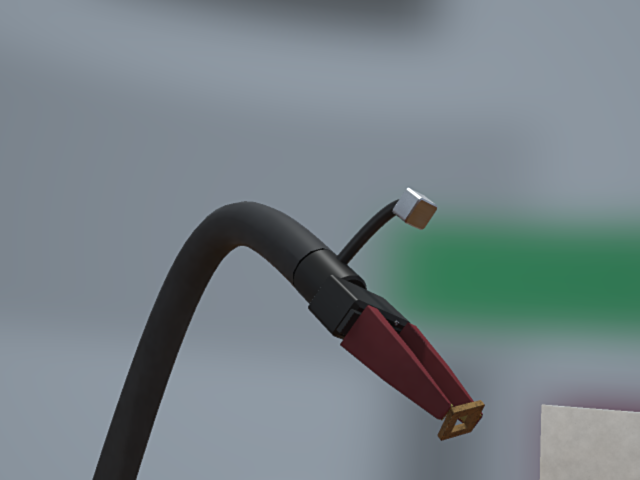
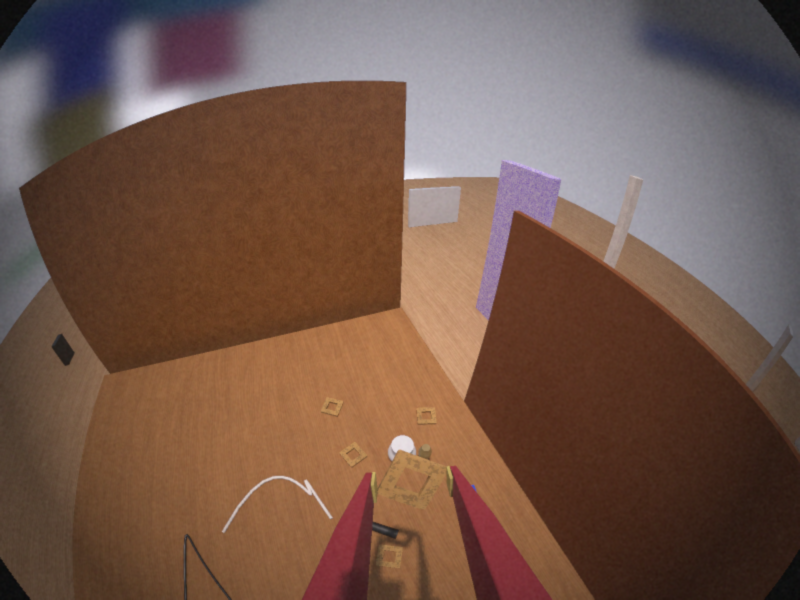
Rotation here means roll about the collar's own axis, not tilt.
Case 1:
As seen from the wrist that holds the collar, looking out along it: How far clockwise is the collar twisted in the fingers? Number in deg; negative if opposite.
+29.0
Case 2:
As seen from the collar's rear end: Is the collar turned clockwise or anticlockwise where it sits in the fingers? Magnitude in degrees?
29.0° clockwise
